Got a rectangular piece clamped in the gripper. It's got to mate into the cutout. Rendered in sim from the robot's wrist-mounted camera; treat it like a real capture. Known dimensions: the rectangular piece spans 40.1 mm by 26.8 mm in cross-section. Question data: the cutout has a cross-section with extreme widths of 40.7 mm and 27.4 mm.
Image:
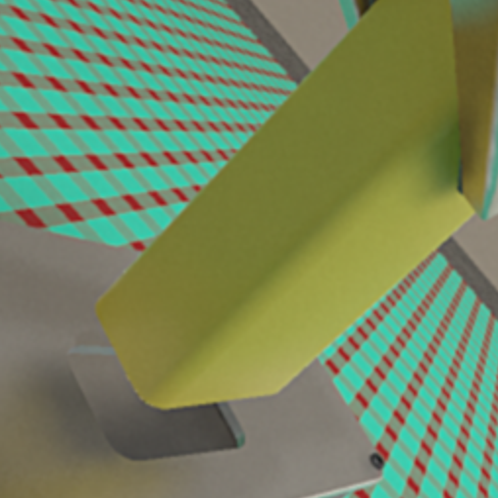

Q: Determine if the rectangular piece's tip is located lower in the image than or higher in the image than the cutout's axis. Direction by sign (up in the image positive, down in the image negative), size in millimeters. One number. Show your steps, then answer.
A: Tip at [192, 351], cutout at [164, 400]
Gap along the axis ≈ 11.3 mm
Pushed straight in, it lands at [155, 384]
Its miss has a component of 18.3 px up in the image
Scale that way ≈ 4.76 px/mm
Offset = 18.3 / 4.76 = 3.8 mm
Answer: 3.8
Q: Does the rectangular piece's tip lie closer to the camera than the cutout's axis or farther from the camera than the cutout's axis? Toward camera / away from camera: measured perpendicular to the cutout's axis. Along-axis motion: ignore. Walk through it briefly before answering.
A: Tip at [192, 351], cutout at [164, 400]
Gap along the axis ≈ 11.3 mm
Pushed straight in, it lands at [155, 384]
Its miss has a component of 4.7 px farther from the camera
Scale that way ≈ 2.71 px/mm
Offset = 4.7 / 2.71 = 1.7 mm
Answer: Farther
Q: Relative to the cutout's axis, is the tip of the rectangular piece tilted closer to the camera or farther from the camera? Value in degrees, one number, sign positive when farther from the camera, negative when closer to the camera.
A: 7
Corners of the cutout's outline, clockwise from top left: [58, 344], [199, 352], [252, 446], [118, 464]
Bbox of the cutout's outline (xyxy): [58, 344, 252, 464]
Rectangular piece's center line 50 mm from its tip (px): [351, 195]
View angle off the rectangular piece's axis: 54°
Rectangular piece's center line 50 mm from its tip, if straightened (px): [366, 199]
